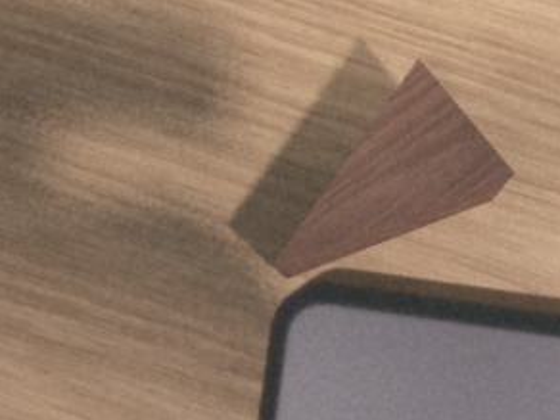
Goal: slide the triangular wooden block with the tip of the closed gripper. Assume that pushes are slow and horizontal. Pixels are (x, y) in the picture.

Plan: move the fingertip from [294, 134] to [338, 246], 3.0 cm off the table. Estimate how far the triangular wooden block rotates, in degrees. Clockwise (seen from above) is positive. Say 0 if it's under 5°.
-32
